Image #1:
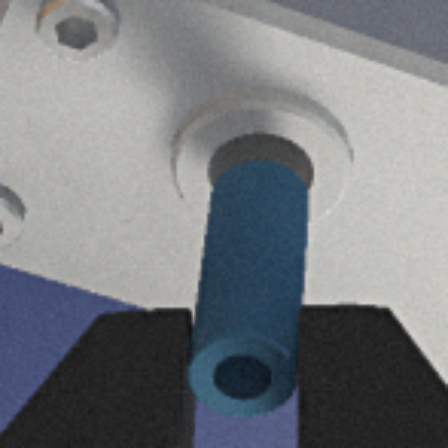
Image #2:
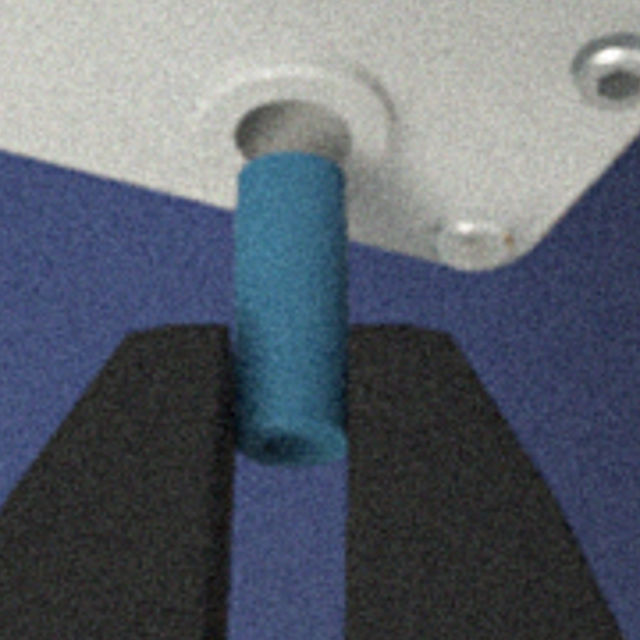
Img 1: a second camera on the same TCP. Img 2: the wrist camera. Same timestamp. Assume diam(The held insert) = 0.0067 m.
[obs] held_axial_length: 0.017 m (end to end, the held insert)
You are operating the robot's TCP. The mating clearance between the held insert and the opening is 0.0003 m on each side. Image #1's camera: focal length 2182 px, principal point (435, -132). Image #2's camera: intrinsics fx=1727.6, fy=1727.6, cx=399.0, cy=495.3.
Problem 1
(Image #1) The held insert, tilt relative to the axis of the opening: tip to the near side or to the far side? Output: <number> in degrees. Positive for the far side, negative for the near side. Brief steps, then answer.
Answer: If it were straight, the held insert would be seen about 43° from end-on
It's seen about 37° from end-on
Its tail end leans 43 - 37 = 6° to the near side, so its tip points to the far side
Final answer: 6
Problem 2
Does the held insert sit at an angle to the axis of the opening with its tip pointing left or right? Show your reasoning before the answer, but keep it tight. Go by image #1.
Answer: Tip at (260, 200)
10 mm back along its center line: (250, 297)
If it were straight, that would be at (254, 309)
The difference has a component of 4.6 px left
At about 15.89 px/mm, that's 4.6 / 15.89 = 0.3 mm
Its tail end leans asin(0.3 / 10) = 2° that way, so its tip points right
Final answer: Right
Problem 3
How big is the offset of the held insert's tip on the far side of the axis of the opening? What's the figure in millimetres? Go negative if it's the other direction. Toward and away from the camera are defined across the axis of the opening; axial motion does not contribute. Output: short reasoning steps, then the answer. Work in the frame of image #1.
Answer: Image #1: tip at (260, 200), opening at (261, 173)
Image #2: tip at (291, 181), opening at (293, 138)
Let g be the gap along the axis, d the offset away from image #1's camera, and s the offset to the right in image #1
s ≈ 0.0 mm
In image #1 it looks 1.8 mm out along the axis: 0.67 g + 0.74 d = 1.8
In image #2 it looks 2.6 mm out along the axis: 0.79 g - 0.62 d - 0.01 s = 2.6
Solving: g = 3.0 mm, d = -0.3 mm
Final answer: -0.3
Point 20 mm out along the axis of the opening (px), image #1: (249, 395)
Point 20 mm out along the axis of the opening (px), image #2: (286, 426)
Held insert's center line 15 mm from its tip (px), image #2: (293, 409)
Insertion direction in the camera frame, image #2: [-0.01, -0.90, 0.44]
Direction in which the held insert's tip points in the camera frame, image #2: [-0.03, -0.93, 0.35]
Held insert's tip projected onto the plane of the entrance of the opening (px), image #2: (292, 141)
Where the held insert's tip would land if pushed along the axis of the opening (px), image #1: (261, 170)
